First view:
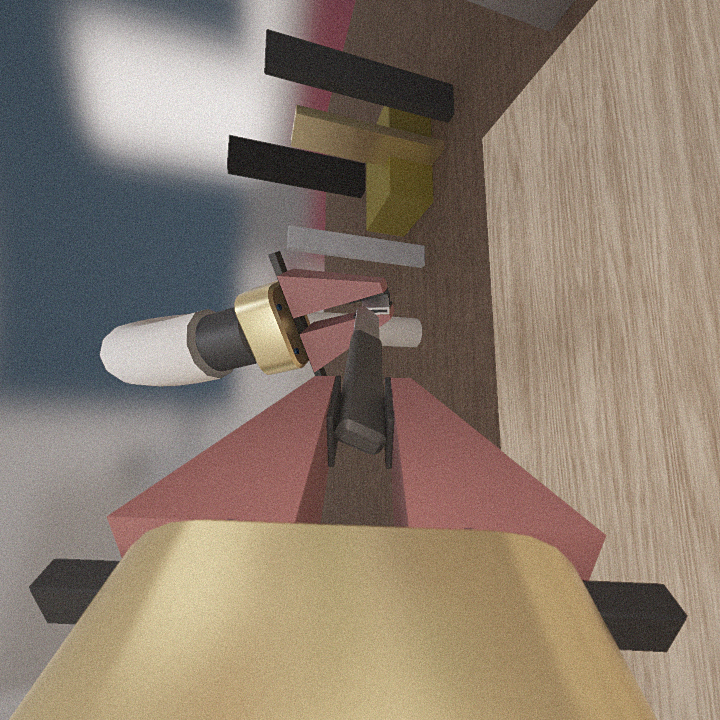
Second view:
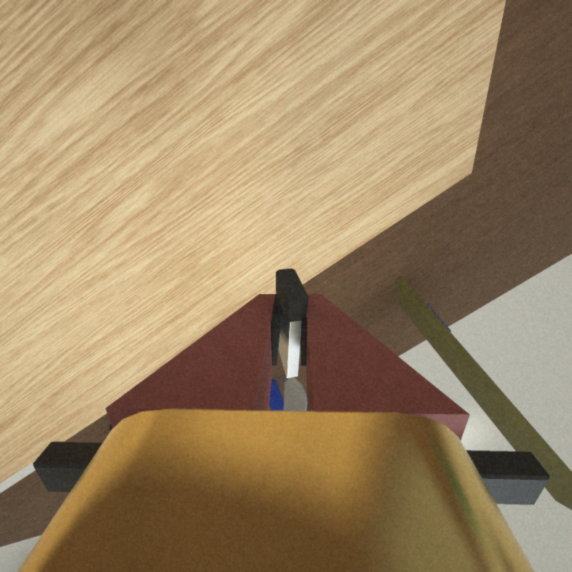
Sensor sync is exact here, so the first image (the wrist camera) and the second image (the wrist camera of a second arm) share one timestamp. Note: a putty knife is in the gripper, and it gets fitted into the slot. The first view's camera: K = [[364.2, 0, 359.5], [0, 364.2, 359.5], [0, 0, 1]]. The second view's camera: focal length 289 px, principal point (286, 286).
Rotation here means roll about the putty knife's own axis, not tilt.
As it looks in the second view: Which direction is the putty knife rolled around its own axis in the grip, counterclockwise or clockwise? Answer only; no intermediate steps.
counterclockwise
